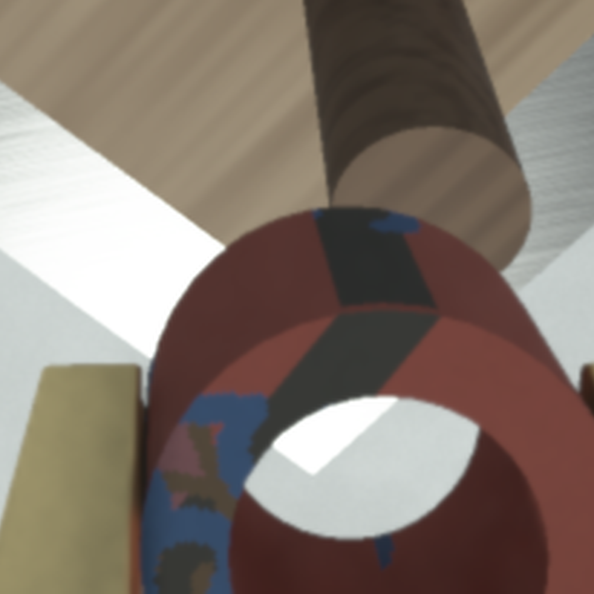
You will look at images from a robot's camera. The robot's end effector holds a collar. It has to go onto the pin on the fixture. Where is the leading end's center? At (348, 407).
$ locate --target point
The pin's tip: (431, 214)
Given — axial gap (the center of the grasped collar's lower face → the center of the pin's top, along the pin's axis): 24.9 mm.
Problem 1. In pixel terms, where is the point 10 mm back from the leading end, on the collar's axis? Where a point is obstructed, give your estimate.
(369, 488)
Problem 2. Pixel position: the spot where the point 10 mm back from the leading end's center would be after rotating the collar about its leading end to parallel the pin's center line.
(363, 534)
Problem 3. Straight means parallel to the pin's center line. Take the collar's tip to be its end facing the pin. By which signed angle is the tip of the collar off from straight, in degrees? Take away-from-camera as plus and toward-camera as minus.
+17°
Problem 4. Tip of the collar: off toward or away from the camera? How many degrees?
Away, 17°
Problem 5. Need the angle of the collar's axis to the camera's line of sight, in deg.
26
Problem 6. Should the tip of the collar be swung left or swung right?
It should be swung right.
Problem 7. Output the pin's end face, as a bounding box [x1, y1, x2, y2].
[331, 127, 531, 297]
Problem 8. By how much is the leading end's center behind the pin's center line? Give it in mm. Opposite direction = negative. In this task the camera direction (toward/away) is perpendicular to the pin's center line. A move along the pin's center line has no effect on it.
-4.8
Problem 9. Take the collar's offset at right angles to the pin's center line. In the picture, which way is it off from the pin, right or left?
left
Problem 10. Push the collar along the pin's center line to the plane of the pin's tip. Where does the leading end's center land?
(320, 179)
